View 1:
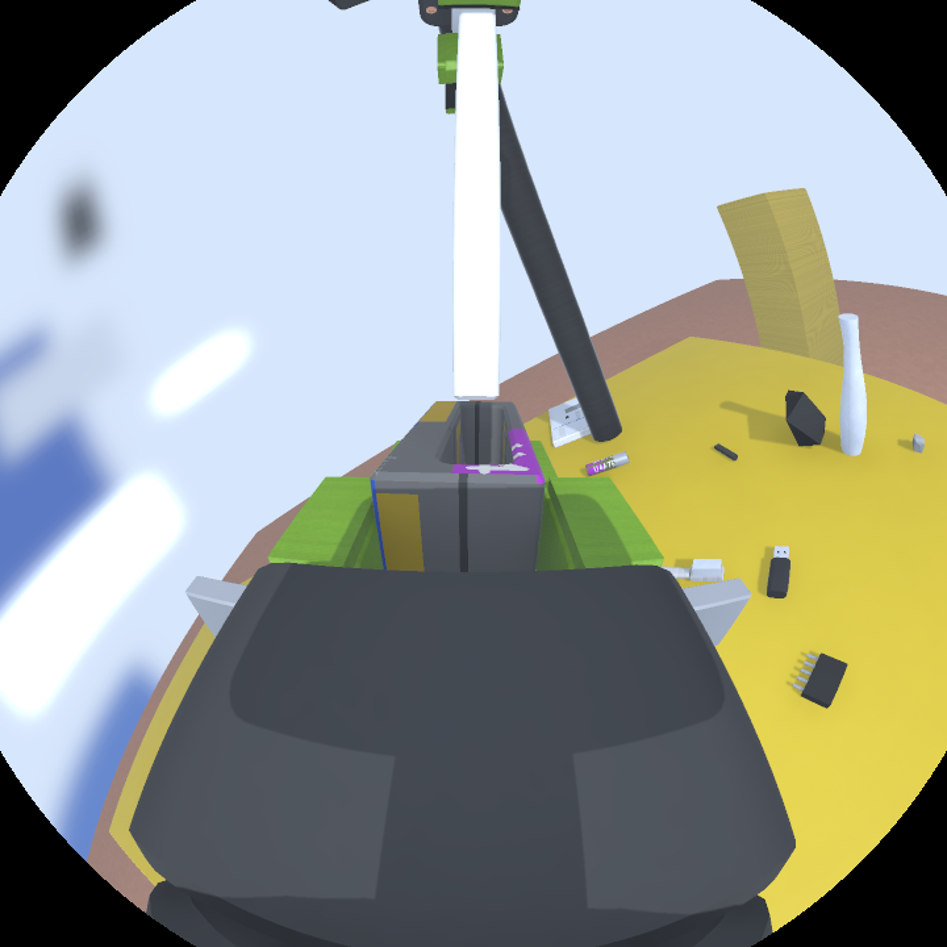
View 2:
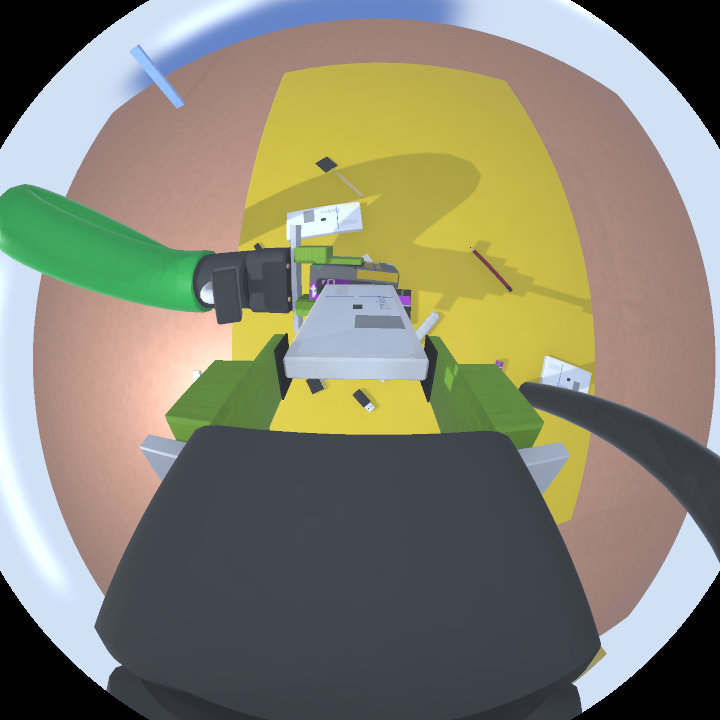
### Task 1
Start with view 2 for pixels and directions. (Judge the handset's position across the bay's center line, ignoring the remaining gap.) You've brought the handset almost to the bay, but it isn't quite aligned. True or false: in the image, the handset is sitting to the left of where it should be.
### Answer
False

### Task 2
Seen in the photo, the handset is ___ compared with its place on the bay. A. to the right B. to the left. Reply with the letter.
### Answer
A

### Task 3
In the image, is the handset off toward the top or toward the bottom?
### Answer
Top

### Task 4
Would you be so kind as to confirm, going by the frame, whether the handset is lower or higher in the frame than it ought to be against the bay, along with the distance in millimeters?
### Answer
Higher, 2.1 mm

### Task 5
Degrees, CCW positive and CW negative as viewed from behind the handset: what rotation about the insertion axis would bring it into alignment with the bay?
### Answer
-4°

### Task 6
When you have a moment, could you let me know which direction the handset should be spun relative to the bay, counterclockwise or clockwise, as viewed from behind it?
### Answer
Clockwise
